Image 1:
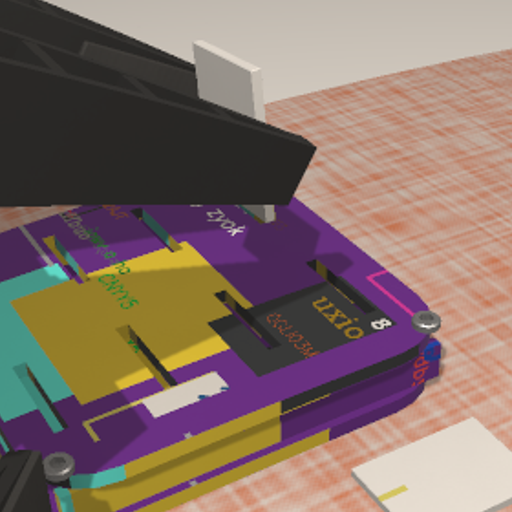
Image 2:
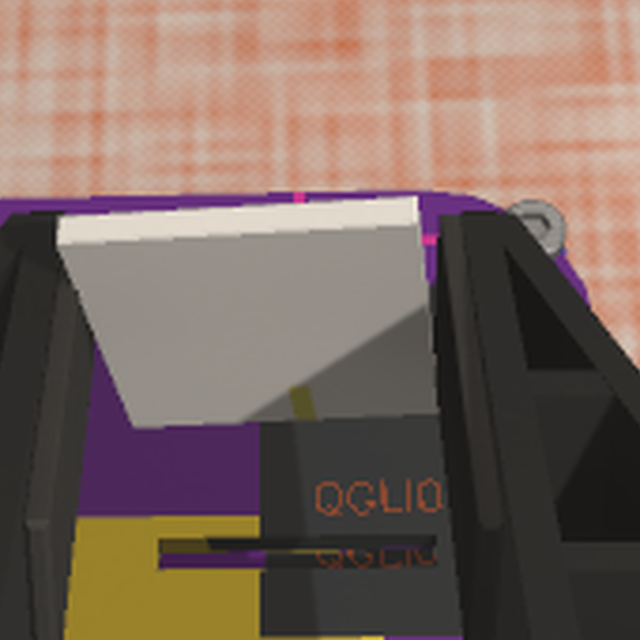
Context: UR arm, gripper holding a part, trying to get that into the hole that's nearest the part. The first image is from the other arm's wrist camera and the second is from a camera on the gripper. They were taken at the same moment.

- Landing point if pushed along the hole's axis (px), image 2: (295, 552)
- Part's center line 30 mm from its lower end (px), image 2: (239, 233)
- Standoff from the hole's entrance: 0.0295 m
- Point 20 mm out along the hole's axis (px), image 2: (290, 459)
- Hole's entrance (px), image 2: (297, 552)

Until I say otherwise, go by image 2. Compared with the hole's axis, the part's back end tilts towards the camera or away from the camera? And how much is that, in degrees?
Towards, 2°

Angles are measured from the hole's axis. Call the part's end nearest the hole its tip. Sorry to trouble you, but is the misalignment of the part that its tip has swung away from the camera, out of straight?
Yes
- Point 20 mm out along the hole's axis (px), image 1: (243, 240)
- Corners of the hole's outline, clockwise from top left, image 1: (213, 294), (225, 289), (281, 345), (268, 349)
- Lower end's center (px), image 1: (241, 201)
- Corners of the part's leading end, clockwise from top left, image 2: (134, 404), (438, 389), (439, 414), (133, 428)

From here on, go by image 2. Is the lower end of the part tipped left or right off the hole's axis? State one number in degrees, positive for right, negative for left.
4

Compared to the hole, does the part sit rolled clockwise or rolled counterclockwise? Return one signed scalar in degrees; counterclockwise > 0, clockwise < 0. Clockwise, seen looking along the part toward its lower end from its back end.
0
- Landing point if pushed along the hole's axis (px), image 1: (246, 318)
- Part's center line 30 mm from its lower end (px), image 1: (226, 63)

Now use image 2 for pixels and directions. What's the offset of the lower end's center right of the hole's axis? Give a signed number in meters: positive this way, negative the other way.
-0.0001
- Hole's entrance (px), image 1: (246, 318)
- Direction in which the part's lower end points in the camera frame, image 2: [0.11, 0.43, 0.89]
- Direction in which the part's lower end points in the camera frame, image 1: [0.04, 0.74, 0.68]
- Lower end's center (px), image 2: (285, 409)

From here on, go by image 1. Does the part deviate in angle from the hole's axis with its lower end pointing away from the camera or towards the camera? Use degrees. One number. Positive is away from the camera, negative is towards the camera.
-2

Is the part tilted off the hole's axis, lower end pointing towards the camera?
Yes
